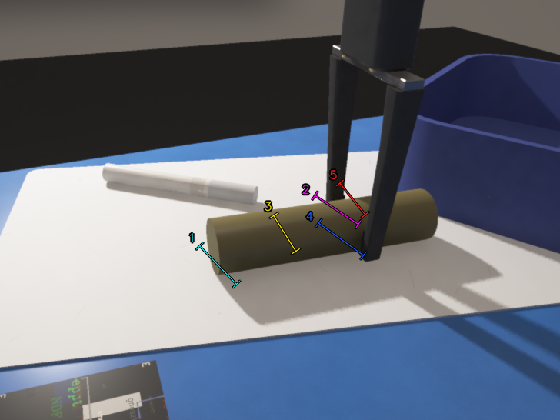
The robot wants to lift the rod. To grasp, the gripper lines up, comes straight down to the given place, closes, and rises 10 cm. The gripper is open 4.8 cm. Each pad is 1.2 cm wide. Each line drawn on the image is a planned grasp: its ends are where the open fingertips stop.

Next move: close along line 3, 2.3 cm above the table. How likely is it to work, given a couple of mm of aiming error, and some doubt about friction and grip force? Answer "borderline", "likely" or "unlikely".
likely
